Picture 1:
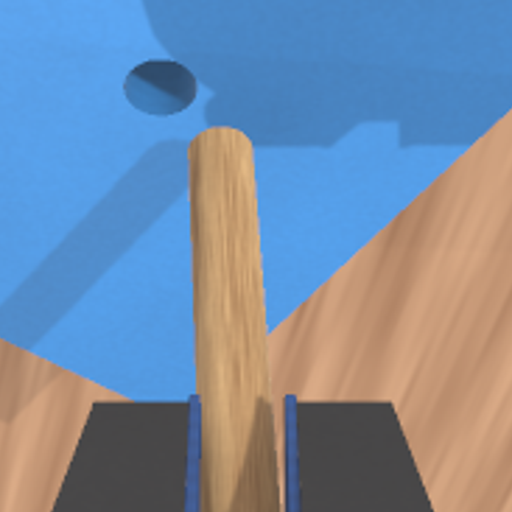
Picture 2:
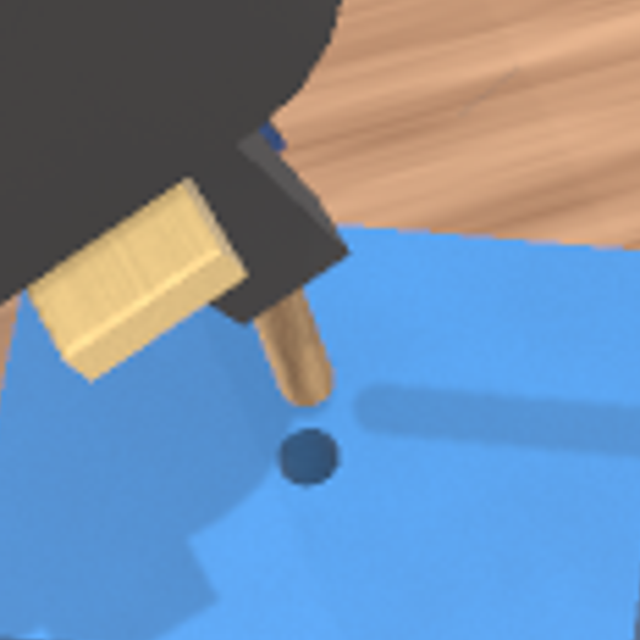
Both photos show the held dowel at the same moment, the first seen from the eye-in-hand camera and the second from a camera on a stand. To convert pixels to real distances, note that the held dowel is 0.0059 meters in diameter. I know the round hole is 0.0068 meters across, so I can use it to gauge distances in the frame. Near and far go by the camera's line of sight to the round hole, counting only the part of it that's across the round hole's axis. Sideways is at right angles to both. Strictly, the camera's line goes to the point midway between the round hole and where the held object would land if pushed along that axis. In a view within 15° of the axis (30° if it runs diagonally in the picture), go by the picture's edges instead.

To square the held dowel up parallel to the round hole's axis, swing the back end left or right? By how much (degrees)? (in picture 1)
left, 2°
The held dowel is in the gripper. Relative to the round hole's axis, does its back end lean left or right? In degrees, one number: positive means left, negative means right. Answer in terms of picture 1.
-2
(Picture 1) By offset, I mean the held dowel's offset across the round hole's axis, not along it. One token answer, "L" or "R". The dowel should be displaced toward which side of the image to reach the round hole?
L
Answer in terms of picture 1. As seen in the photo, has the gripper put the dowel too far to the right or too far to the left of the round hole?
It has put it too far to the right.
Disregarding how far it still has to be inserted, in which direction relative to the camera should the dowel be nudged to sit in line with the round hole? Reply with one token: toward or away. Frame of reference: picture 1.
toward
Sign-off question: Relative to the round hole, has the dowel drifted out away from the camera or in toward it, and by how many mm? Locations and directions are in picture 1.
Out away from the camera, 3.3 mm
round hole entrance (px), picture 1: (160, 88)
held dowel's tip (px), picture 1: (220, 151)
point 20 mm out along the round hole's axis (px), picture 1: (153, 244)
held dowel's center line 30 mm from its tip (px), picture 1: (235, 414)
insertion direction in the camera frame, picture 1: [-0.01, -0.57, 0.82]
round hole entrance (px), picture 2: (308, 457)
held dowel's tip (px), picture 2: (307, 381)
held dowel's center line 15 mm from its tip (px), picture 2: (280, 310)
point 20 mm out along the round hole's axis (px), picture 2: (276, 371)
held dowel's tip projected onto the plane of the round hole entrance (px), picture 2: (314, 401)
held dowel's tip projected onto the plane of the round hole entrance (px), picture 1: (220, 116)
